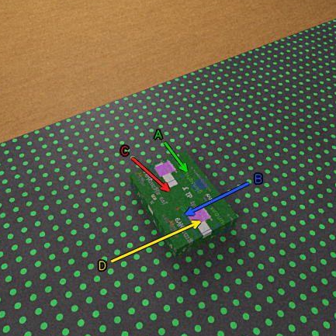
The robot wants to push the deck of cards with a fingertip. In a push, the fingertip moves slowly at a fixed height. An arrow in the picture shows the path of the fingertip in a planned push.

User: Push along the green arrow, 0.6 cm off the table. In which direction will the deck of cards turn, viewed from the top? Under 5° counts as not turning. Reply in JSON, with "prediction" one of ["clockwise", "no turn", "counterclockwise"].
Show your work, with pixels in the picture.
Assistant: The push goes from (165, 143) to (186, 170).
In the picture, it goes mostly down.
The center of mass is at (180, 199).
The push's line passes right of the center of mass.
Pushing down, right of the center of mass, turns it clockwise.
Answer: {"prediction": "clockwise"}
